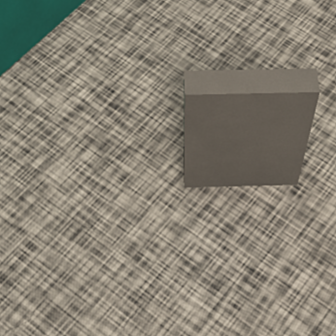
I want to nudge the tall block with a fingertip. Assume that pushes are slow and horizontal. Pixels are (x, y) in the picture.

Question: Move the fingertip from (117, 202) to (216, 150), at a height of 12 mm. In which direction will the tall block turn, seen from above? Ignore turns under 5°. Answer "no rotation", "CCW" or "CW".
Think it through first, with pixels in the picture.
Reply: In the picture, it goes mostly right.
The center of mass is at (245, 132). Projected to the push's height, it's at (241, 163).
The push's line passes above the center of mass.
Pushing right, above the center of mass, turns it clockwise.
Answer: CW
